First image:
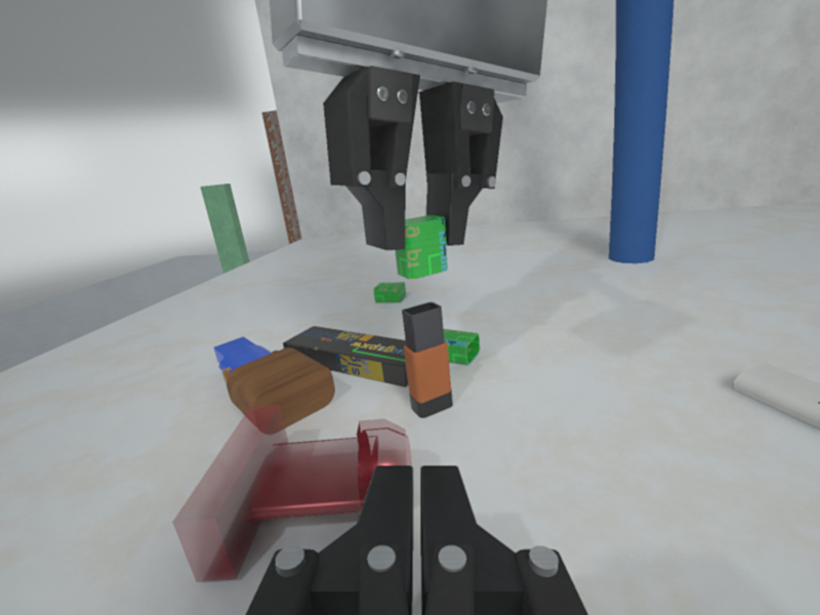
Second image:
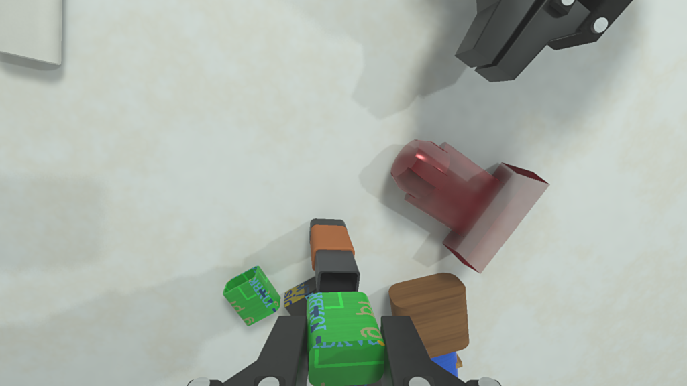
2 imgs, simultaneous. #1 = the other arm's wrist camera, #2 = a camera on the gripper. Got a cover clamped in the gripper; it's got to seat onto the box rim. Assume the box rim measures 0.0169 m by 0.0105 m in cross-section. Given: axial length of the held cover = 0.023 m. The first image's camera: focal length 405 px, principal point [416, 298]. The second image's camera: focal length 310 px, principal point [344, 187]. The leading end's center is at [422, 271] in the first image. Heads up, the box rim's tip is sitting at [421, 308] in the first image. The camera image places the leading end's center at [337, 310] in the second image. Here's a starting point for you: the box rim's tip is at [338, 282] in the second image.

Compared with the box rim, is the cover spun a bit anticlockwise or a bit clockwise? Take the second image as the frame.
anticlockwise
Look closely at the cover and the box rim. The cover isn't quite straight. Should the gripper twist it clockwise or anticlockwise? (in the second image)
clockwise
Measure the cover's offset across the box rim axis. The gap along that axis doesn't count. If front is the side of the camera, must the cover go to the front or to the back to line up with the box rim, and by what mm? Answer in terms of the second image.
To the back, 0.7 mm.
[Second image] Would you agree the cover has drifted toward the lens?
Yes
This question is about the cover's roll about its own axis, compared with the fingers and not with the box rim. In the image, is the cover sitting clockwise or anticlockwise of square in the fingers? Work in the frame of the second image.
clockwise
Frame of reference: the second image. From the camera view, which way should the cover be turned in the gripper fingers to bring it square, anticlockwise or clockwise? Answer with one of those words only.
anticlockwise
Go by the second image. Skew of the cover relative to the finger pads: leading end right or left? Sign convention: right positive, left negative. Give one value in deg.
-8
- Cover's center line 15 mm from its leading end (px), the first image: [419, 239]
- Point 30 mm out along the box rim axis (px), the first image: [414, 245]
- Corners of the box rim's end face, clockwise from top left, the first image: [400, 309], [431, 301], [442, 306], [410, 316]
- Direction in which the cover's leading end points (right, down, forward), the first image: [0.09, 0.93, 0.34]
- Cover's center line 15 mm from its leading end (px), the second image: [343, 341]
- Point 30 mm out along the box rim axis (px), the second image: [350, 337]
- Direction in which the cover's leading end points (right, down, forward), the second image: [-0.14, -0.25, 0.96]
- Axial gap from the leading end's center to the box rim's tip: 17.2 mm
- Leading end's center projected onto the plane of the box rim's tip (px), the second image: [332, 282]
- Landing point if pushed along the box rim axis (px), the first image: [426, 307]
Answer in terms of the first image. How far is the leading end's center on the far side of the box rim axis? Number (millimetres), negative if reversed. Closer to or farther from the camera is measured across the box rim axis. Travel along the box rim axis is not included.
1.1
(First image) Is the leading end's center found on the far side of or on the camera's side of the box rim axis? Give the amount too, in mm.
1.1 mm to the far side
